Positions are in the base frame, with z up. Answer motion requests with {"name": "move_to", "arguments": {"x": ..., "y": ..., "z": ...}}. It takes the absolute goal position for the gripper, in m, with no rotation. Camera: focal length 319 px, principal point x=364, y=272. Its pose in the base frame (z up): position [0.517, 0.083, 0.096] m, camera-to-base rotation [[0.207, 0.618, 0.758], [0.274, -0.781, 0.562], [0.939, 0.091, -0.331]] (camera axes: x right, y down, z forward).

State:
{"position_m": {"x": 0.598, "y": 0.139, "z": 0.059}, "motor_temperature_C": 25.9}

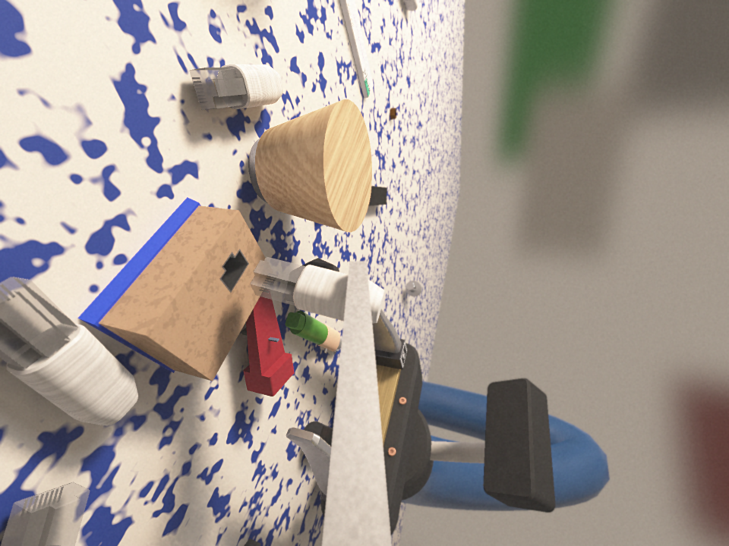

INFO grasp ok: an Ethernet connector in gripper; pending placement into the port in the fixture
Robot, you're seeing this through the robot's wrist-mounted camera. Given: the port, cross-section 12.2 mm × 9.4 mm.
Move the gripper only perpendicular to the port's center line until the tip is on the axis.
{"name": "move_to", "arguments": {"x": 0.598, "y": 0.139, "z": 0.059}}
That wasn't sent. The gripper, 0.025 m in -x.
{"name": "move_to", "arguments": {"x": 0.573, "y": 0.139, "z": 0.059}}
